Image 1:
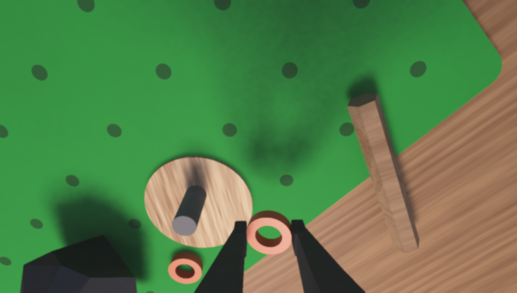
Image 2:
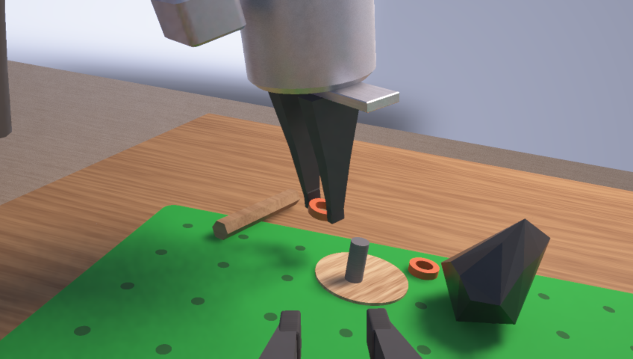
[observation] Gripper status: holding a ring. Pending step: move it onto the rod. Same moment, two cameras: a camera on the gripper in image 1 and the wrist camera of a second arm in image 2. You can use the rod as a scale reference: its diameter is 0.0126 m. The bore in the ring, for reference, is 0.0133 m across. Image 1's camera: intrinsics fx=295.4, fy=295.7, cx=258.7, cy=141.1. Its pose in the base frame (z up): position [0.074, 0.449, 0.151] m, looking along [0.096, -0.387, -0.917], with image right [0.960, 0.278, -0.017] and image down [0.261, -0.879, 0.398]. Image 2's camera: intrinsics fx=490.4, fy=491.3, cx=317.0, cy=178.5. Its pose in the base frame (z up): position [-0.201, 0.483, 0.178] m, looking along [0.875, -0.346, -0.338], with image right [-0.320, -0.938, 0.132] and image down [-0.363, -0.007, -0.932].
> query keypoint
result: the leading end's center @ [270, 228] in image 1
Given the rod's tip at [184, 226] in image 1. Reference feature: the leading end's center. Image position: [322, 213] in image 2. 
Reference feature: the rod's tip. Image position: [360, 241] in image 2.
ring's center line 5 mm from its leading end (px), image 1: [268, 235]
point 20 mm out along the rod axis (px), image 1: [173, 255]
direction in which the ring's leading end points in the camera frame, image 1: [0.15, -0.39, 0.91]
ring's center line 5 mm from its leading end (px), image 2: [323, 207]
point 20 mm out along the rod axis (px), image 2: [365, 214]
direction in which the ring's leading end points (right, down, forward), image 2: [-0.21, 0.88, 0.44]
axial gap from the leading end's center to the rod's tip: 1.6 mm
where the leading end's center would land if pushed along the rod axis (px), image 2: [322, 215]
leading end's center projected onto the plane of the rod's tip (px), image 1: [270, 226]

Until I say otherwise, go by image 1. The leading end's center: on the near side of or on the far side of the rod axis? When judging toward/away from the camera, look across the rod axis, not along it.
near side

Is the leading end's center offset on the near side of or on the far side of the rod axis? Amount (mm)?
near side, 8.7 mm

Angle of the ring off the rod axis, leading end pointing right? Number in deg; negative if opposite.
+8

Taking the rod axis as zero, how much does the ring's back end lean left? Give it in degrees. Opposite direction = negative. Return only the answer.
+8

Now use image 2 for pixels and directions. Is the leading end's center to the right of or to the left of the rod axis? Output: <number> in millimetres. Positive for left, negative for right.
+29.5
